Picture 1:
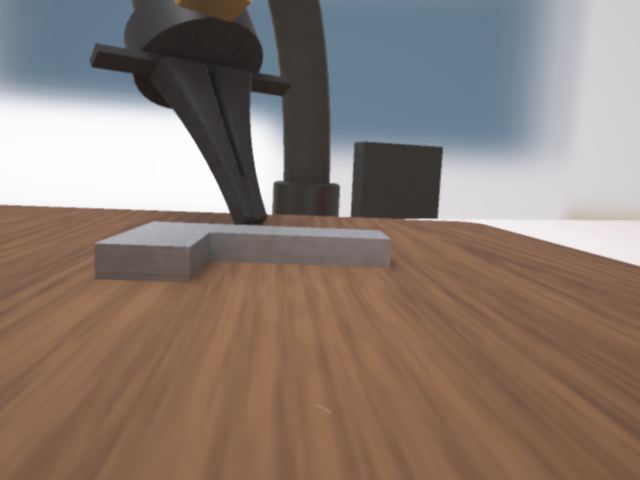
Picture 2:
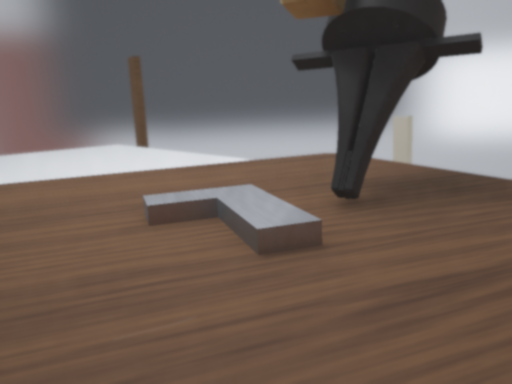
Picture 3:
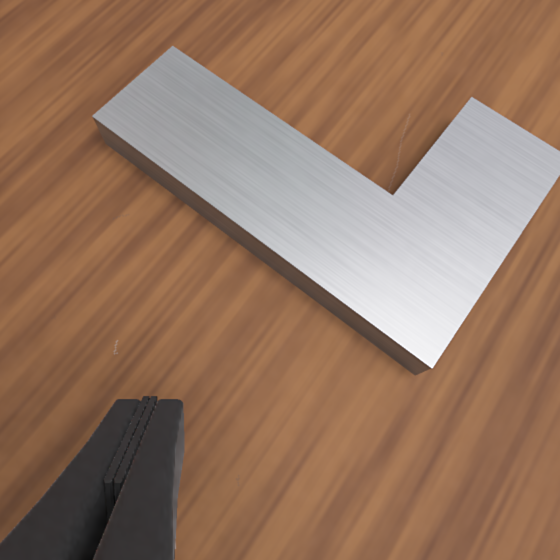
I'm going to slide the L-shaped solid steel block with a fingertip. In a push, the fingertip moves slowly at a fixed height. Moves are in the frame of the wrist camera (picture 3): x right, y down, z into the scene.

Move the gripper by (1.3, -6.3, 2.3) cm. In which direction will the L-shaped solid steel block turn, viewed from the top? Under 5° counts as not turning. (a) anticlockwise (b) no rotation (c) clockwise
c

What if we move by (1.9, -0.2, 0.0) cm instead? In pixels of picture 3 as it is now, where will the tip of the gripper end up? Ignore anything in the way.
(240, 413)
